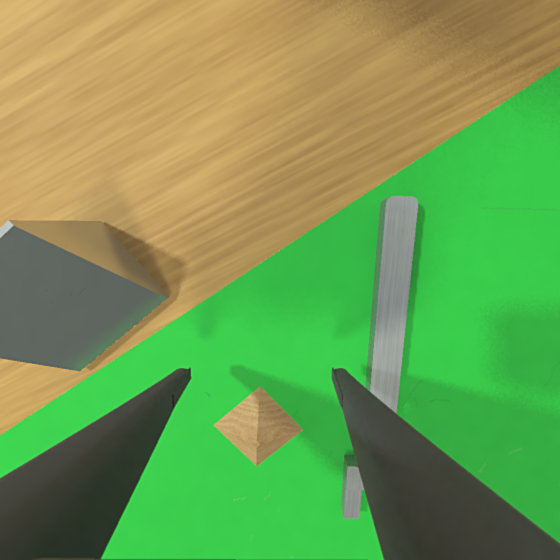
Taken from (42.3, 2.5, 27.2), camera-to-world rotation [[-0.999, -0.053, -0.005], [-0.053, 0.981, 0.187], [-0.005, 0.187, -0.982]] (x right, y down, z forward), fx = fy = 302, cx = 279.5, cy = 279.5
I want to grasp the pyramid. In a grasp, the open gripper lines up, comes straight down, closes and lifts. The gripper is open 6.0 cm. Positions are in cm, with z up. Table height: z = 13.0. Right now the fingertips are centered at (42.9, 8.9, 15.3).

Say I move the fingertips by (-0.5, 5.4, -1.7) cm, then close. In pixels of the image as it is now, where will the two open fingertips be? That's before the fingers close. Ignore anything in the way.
(210, 453) and (326, 454)

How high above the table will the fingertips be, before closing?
0.6 cm

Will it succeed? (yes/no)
no

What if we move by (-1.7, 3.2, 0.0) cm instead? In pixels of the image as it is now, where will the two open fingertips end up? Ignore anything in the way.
(228, 441) and (363, 441)

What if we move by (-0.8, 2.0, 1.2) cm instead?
(203, 434) and (352, 434)
